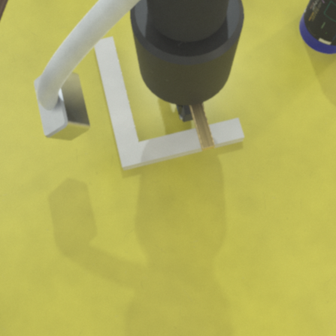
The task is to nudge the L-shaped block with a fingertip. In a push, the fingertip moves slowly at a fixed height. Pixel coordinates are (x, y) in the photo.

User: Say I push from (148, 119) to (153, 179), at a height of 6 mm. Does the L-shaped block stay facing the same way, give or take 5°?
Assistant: Yes
